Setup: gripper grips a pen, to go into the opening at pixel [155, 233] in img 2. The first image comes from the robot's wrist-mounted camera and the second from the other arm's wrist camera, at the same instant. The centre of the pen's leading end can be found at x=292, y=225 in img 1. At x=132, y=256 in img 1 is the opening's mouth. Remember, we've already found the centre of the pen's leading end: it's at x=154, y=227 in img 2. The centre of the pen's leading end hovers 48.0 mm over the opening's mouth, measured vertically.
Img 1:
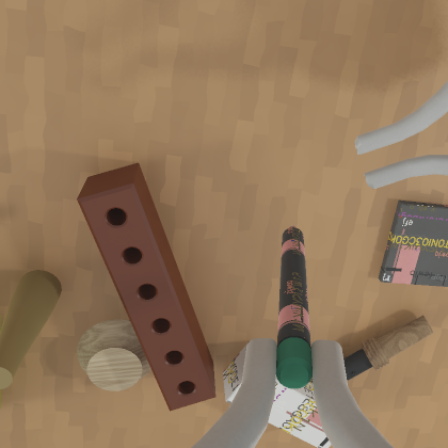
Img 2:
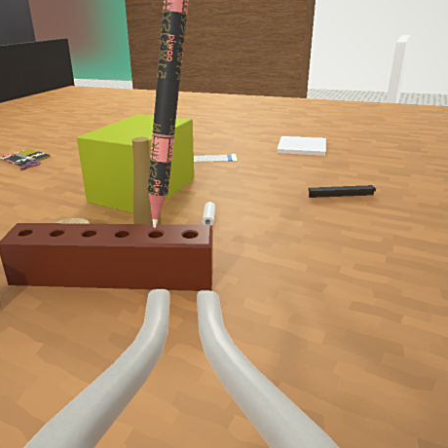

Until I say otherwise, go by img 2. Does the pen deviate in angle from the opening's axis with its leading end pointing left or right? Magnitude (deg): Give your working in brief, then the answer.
Leading end at x=154, y=227
50 mm back along its center line: x=166, y=101
If it were straight, that would be at x=144, y=103
The difference has a component of 22.2 px right
At about 2.76 px/mm, that's 22.2 / 2.76 = 8.0 mm
Its back end leans asin(8.0 / 50) = 9° that way, so its leading end points left
Answer: 9° left
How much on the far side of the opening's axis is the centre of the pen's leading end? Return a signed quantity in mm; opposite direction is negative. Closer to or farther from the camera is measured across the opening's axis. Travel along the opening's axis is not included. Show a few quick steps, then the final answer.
Img 2: leading end at x=154, y=227, opening at x=155, y=233
Img 1: leading end at x=292, y=225, opening at x=132, y=256
Let g be the gap along the axis, d the offset away from img 2's camera, and s the offset to the right in img 2
s ≈ -0.3 mm
In img 2 it looks 2.7 mm out along the axis: 0.87 g + 0.49 d = 2.7
In img 1 it looks 60.4 mm across the axis (right is positive): -0.76 d - 0.65 s = 60.4
Solving: g = 47.7 mm, d = -79.2 mm
Answer: -79.2
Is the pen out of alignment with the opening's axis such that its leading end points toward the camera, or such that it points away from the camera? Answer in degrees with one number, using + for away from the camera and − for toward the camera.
-7
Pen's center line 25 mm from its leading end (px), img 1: x=293, y=247
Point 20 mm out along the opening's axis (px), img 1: x=128, y=276
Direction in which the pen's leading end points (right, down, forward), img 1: [0.02, -0.30, 0.95]
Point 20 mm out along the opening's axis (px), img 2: x=153, y=205
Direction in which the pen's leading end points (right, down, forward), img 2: [-0.10, 0.95, 0.31]
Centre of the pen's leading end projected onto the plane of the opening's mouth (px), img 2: x=161, y=318
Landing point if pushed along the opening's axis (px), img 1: x=275, y=185
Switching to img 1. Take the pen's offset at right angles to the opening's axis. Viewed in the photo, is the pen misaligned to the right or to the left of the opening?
Right
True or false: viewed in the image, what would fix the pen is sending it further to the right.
False
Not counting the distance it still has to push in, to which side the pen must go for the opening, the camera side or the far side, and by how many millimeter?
To the far side, 32.3 mm.
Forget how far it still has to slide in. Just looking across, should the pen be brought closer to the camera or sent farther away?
farther away
